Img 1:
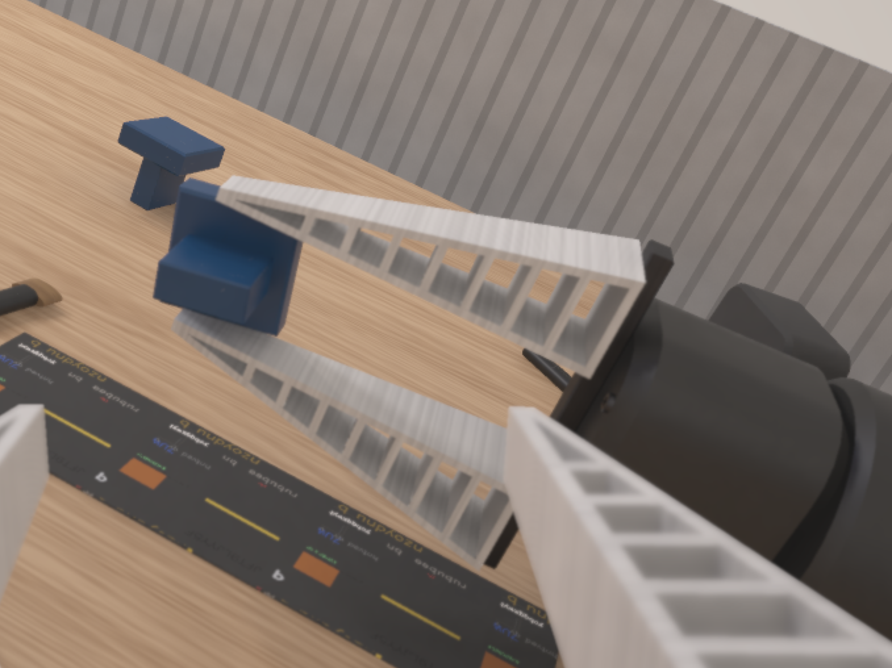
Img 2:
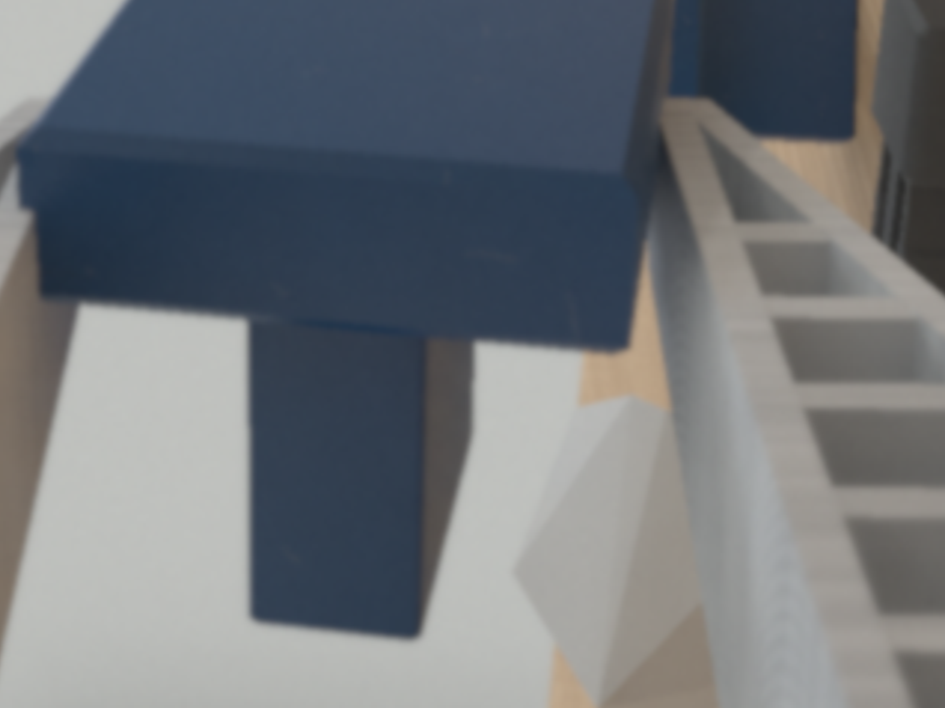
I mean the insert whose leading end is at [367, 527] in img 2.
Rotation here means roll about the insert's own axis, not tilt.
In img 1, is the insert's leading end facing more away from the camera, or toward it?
toward

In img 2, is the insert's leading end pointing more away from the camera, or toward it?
away

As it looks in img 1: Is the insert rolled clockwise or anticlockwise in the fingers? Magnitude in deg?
anticlockwise, 9 degrees

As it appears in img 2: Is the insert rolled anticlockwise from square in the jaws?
no
